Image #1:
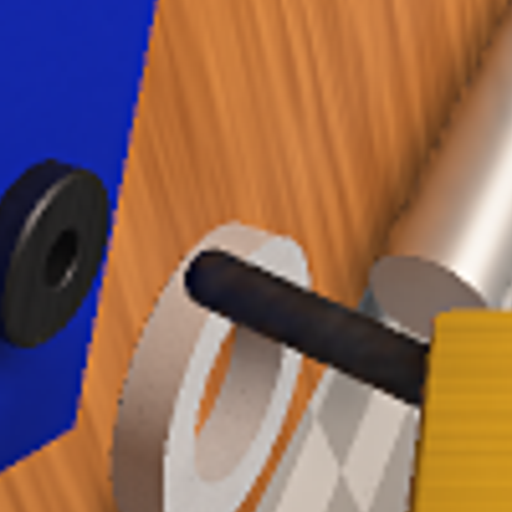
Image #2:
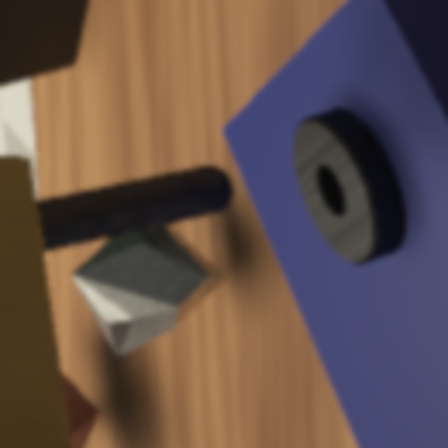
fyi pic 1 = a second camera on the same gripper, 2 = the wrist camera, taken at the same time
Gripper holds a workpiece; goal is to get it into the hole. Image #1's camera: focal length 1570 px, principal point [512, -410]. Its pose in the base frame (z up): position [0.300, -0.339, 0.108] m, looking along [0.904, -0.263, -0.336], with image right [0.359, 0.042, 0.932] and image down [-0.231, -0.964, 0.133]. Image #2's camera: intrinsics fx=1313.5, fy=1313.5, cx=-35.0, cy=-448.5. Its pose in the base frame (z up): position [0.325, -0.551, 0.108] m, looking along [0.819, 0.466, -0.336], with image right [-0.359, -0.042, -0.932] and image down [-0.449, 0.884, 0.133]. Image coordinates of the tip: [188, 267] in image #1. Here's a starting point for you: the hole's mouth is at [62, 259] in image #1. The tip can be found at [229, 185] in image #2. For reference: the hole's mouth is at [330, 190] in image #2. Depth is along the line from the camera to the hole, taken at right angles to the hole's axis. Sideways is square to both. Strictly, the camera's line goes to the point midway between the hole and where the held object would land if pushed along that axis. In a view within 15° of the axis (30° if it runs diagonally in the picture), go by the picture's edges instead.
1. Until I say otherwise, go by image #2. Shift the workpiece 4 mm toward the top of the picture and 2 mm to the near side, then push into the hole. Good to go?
Not yet. That move goes the wrong way. Swing the workpiece's back end 4.9° toward the bottom of the picture and 7.3° to the far side, pivoting on its tip. Shift the workpiece 4 mm toward the bottom of the picture and 2 mm to the near side. Then slide it straight in.
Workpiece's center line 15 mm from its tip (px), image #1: [346, 340]
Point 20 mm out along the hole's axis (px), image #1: [271, 327]
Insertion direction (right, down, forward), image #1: [-0.93, -0.13, 0.34]
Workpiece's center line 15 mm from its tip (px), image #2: [102, 212]
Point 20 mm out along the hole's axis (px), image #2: [161, 250]
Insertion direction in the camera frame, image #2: [0.93, -0.13, 0.34]
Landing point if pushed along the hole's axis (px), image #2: [310, 157]
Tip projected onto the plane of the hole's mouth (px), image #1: [89, 235]
